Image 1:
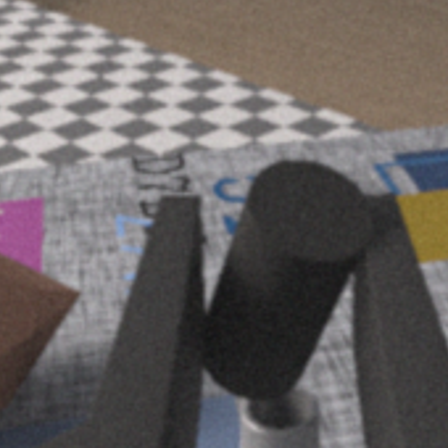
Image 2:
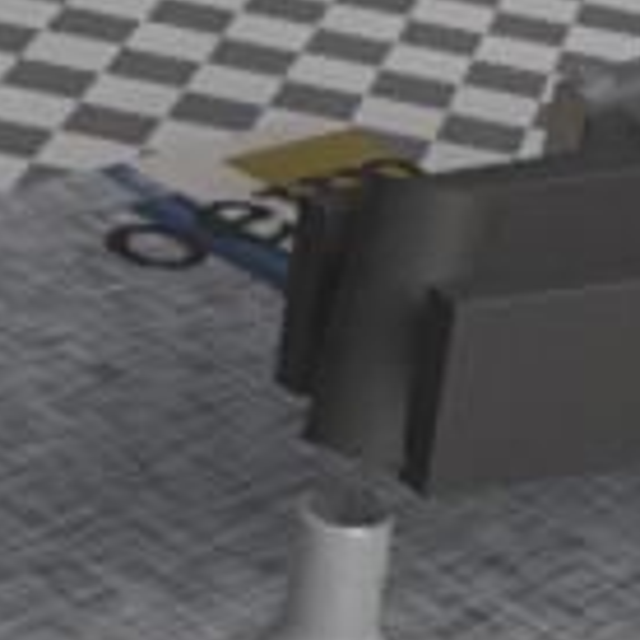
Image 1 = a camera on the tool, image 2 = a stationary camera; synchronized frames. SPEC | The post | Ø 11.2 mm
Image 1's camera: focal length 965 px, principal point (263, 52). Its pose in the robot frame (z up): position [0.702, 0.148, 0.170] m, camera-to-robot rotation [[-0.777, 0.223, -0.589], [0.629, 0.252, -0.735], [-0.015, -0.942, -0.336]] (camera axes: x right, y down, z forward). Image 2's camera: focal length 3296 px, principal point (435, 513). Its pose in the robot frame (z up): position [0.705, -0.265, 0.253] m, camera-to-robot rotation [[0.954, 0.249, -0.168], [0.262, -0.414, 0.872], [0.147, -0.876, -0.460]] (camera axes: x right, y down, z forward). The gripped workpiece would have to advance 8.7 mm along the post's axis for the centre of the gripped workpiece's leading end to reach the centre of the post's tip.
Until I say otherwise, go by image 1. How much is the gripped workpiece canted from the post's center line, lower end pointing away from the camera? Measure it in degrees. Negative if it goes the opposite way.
21
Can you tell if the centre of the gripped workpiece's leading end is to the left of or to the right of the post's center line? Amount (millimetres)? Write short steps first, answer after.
Lower end at (251, 350), post at (280, 406)
Gap along the axis ≈ 8.7 mm
Pushed straight on, it lands at (253, 401)
Its miss has a component of 26.9 px to the left
Scale that way ≈ 7.08 px/mm
Offset = 26.9 / 7.08 = 3.8 mm
=> 3.8 mm left
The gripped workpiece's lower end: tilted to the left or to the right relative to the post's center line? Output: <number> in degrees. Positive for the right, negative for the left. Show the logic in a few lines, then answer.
Lower end at (251, 350)
30 mm back along its center line: (309, 211)
If it were straight, that would be at (247, 154)
The difference has a component of 60.2 px to the right
At about 8.07 px/mm, that's 60.2 / 8.07 = 7.5 mm
Its top leans asin(7.5 / 30) = 14° that way, so its lower end points to the left
=> -14
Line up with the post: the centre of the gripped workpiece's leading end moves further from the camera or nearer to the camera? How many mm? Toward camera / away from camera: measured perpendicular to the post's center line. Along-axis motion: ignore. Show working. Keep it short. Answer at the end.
Image 1: lower end at (251, 350), post at (280, 406)
Image 2: lower end at (366, 457), post at (345, 508)
Let g be the gap along the axis, d the offset away from image 1's camera, and s the offset to the right in image 1
s ≈ -3.8 mm
In image 1 it looks 7.3 mm out along the axis: 0.77 g + 0.64 d + 0.01 s = 7.3
In image 2 it looks 6.0 mm out along the axis: 0.89 g - 0.29 d + 0.36 s = 6.0
Solving: g = 8.6 mm, d = 1.1 mm
=> 1.1 mm nearer
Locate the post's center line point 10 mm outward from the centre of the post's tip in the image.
(279, 346)
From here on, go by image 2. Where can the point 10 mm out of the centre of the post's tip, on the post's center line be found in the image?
(357, 430)
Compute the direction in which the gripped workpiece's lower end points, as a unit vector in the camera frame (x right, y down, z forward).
[-0.26, 0.96, 0.05]
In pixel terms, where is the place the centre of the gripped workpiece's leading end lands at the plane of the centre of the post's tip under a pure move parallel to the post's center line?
(356, 525)
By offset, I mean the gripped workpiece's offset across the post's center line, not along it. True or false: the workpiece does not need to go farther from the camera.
False
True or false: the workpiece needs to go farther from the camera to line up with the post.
True
